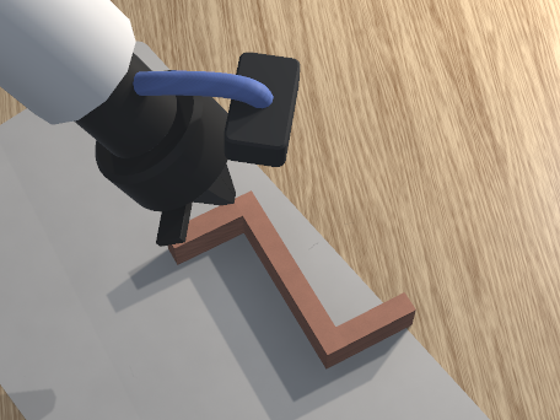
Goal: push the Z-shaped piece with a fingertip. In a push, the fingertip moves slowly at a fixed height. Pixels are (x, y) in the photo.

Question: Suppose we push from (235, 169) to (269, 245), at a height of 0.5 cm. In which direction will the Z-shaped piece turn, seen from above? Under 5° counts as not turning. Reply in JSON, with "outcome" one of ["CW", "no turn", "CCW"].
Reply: {"outcome": "no turn"}
